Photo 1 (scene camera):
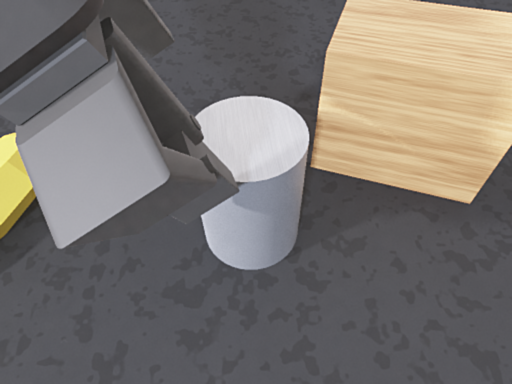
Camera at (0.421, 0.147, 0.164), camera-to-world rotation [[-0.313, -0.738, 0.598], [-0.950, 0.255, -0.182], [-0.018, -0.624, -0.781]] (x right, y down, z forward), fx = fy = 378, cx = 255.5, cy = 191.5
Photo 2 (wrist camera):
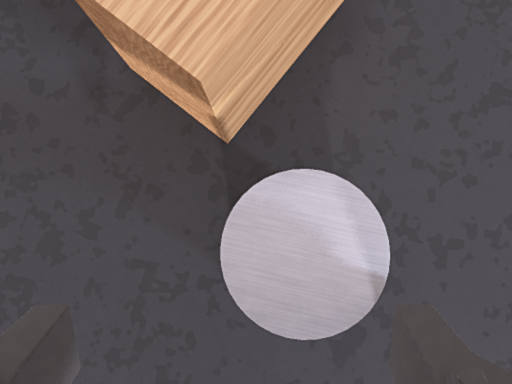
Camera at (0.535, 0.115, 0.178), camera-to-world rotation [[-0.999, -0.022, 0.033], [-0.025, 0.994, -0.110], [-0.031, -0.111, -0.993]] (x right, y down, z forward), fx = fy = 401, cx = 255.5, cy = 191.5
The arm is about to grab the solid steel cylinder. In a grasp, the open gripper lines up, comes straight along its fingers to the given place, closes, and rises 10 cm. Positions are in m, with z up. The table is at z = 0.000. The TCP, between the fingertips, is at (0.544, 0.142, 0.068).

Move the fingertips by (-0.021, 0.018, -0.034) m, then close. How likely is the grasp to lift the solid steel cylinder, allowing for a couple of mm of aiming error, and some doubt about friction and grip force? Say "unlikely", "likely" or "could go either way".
unlikely

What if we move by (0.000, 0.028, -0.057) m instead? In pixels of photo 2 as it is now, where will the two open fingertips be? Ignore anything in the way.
(137, 375) and (348, 376)

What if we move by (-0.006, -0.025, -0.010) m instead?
(117, 244) and (400, 242)
